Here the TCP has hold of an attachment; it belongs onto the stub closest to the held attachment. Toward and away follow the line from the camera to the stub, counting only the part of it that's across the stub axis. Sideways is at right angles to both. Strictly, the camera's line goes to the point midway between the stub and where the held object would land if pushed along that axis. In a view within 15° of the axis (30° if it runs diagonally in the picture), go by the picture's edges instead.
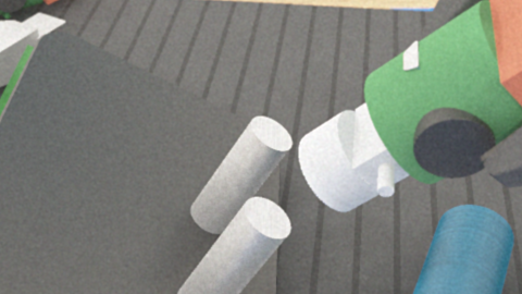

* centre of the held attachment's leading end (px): [327, 173]
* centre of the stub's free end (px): [267, 217]
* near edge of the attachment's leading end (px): [313, 191]
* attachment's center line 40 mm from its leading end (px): [472, 87]
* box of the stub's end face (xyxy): [244, 197, 290, 238]
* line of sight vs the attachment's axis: 59.8 deg
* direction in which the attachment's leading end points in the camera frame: [-0.73, 0.43, 0.52]

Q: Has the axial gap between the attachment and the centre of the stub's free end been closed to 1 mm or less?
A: no
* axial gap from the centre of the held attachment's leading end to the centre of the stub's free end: 23 mm
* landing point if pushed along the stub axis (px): [276, 235]
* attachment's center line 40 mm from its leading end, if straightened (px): [433, 44]

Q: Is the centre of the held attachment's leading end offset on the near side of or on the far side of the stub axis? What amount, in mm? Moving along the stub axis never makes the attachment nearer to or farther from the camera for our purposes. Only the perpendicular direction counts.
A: near side, 4 mm

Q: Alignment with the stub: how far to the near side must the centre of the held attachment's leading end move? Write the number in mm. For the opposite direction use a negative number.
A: -4
